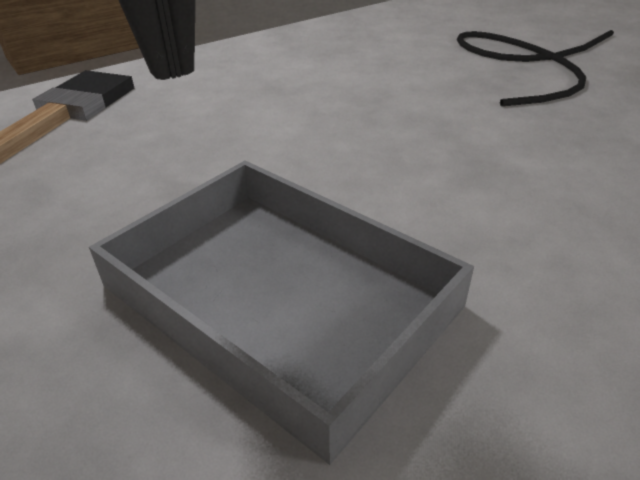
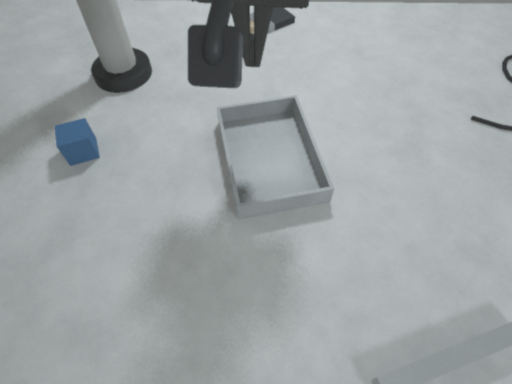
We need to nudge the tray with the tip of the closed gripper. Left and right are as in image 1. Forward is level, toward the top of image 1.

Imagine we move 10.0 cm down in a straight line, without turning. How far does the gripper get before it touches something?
All the way
